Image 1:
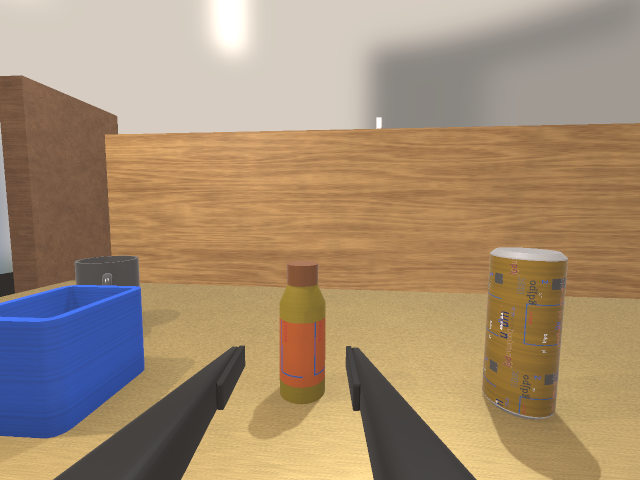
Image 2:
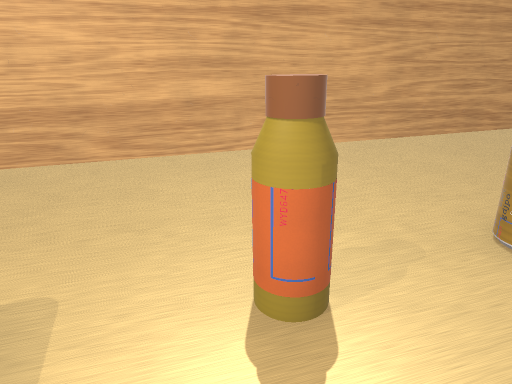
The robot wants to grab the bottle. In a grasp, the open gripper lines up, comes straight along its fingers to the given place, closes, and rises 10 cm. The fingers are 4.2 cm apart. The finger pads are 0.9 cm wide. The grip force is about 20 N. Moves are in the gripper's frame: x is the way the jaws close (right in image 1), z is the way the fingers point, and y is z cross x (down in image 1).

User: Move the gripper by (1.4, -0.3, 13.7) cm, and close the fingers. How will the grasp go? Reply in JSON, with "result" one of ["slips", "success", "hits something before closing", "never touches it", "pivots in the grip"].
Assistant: {"result": "hits something before closing"}
